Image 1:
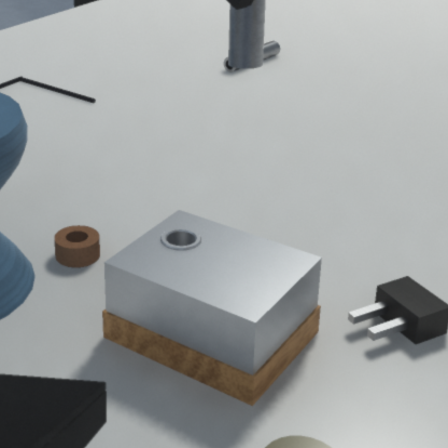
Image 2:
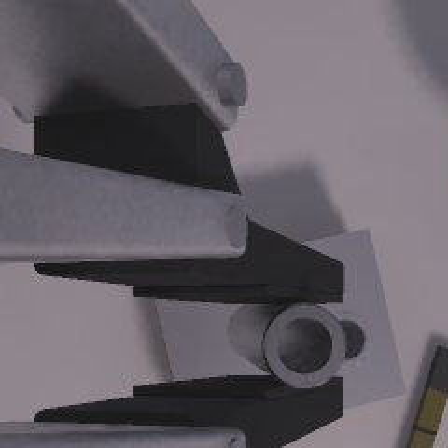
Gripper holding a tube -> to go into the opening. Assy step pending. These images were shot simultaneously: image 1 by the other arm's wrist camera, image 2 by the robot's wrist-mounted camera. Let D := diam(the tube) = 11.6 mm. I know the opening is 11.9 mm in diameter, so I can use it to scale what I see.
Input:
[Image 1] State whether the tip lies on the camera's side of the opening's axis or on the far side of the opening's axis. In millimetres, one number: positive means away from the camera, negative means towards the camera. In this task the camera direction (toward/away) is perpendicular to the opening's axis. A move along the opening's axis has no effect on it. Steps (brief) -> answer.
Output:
Tip at [245, 64], opening at [180, 237]
Gap along the axis ≈ 82.5 mm
Pushed straight in, it lands at [236, 273]
Its miss has a component of 33.4 px towards the camera
Scale that way ≈ 1.35 px/mm
Offset = 33.4 / 1.35 = 24.7 mm
Answer: -24.7
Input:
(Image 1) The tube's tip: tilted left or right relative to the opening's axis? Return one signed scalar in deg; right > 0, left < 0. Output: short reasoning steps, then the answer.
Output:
Tip at [245, 64]
10 mm back along its center line: [246, 34]
If it were straight, that would be at [246, 35]
The difference has a component of 0.1 px left
At about 3.04 px/mm, that's 0.1 / 3.04 = 0.0 mm
Its tail end leans asin(0.0 / 10) = 0° that way
Answer: 0
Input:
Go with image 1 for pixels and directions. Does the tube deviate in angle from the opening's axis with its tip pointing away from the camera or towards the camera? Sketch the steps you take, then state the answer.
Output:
Tip at [245, 64]
10 mm back along its center line: [246, 34]
If it were straight, that would be at [246, 35]
The difference has a component of 0.5 px away from the camera
At about 0.9 px/mm, that's 0.5 / 0.9 = 0.6 mm
Its tail end leans asin(0.6 / 10) = 3° that way, so its tip points towards the camera
Answer: Towards
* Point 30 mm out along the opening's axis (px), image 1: [181, 170]
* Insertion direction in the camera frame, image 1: [0.02, 0.91, 0.42]
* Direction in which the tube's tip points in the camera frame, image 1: [0.02, 0.93, 0.37]
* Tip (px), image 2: [256, 331]
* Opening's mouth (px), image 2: [345, 339]
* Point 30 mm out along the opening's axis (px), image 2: [366, 340]
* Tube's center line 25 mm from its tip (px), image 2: [274, 336]
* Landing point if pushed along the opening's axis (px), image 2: [235, 332]
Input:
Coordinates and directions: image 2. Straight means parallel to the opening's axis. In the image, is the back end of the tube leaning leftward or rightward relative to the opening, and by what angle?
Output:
Rightward, 3°
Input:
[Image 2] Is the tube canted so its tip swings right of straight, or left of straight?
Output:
Left
